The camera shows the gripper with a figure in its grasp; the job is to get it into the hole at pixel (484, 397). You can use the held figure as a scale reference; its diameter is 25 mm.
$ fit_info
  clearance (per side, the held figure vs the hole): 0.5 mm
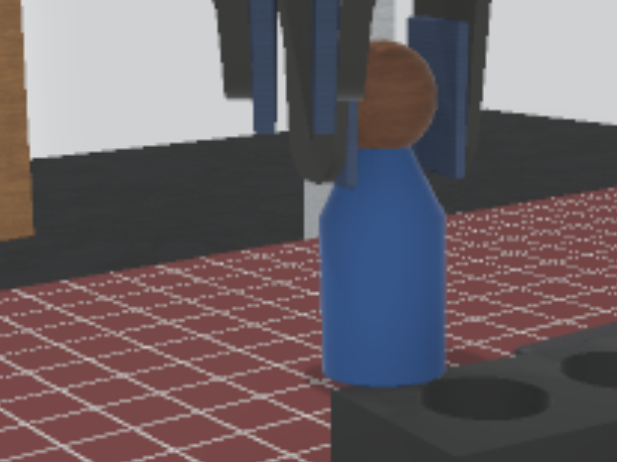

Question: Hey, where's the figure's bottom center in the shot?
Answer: (384, 371)

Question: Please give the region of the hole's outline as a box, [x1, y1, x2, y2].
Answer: [416, 377, 552, 420]

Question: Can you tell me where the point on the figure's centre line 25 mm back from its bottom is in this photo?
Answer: (382, 249)

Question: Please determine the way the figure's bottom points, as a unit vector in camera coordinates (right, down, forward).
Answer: [0.03, 0.99, 0.17]

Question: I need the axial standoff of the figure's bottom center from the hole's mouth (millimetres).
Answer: 1.2 mm

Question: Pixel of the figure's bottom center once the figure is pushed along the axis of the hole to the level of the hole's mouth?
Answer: (384, 377)

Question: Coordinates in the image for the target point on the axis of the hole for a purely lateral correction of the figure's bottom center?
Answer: (484, 391)

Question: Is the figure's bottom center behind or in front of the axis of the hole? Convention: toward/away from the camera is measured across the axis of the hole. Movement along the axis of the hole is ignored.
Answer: Behind

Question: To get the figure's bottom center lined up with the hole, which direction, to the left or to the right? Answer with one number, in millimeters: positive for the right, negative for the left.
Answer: 19.7

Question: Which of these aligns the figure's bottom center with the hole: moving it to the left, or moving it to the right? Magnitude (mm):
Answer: Right, 19.7 mm

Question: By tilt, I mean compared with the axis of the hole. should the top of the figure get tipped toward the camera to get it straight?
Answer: yes

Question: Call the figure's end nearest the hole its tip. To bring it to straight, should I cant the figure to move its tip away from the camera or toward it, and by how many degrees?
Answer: Tip away from the camera, 3°

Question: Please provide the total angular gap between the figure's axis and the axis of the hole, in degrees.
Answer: 3°
